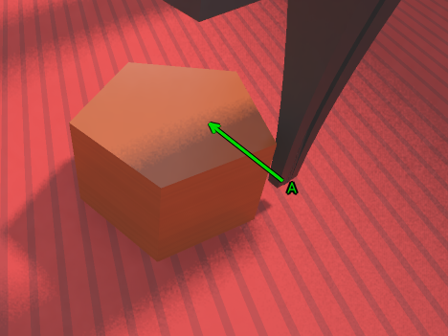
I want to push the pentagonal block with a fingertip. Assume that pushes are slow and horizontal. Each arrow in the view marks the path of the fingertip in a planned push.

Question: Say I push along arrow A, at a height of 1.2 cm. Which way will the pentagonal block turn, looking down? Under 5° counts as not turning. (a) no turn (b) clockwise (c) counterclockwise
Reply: c
